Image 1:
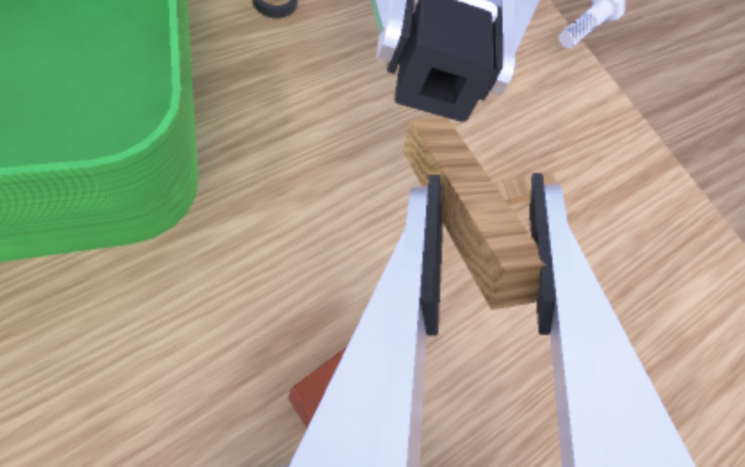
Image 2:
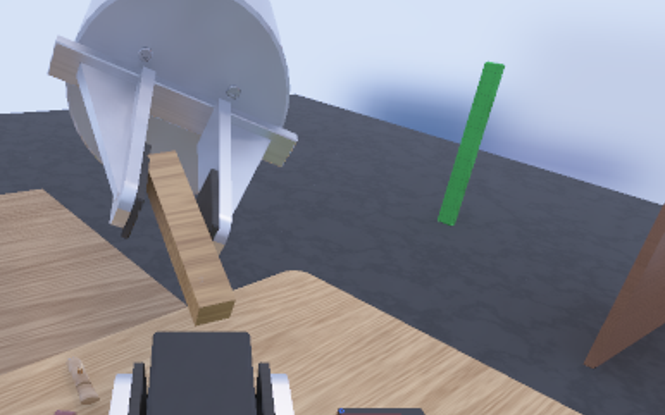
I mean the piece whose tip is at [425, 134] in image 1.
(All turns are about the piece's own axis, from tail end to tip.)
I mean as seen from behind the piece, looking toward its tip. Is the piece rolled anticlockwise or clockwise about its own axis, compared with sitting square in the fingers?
clockwise
